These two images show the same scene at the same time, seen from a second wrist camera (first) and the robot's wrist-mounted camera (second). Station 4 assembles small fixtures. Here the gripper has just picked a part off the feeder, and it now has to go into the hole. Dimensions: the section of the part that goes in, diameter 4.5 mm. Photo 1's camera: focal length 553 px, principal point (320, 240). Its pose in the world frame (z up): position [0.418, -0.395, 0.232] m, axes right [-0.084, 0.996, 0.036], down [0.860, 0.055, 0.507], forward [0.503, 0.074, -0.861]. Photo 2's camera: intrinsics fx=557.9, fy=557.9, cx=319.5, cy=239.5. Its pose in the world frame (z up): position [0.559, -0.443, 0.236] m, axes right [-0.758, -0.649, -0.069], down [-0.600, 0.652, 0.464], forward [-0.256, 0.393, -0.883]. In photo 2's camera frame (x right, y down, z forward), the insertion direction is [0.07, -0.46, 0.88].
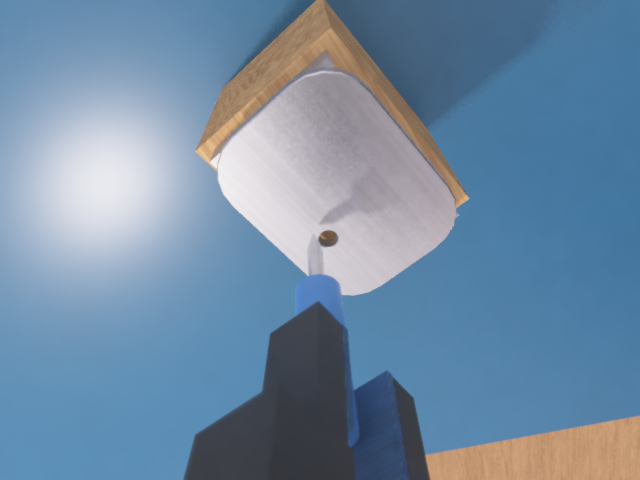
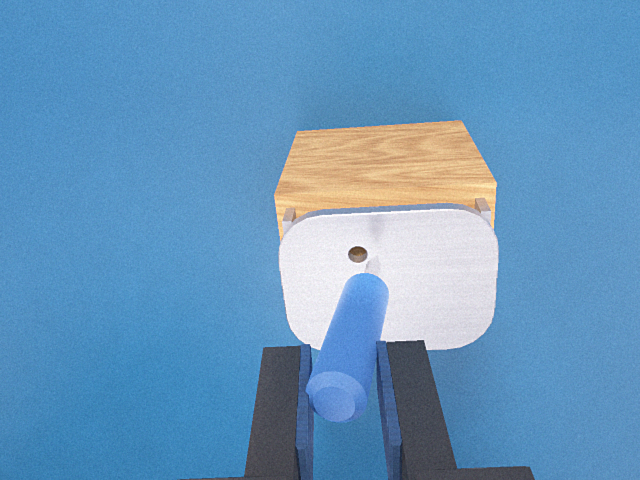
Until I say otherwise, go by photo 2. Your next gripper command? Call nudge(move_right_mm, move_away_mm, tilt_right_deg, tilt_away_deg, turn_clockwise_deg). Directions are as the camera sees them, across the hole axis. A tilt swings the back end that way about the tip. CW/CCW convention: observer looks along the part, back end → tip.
nudge(-5.7, 1.4, 8, 5, 0)
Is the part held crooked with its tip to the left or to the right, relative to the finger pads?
right
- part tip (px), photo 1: (313, 235)
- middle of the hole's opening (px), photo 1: (328, 239)
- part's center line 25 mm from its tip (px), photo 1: (318, 295)
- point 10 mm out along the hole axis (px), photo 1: (330, 256)
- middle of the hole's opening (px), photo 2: (357, 255)
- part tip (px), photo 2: (376, 256)
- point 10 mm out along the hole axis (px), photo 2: (357, 271)
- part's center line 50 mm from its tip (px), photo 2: (349, 350)
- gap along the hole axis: 3.5 mm
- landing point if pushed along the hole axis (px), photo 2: (376, 251)
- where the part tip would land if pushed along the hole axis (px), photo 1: (313, 229)
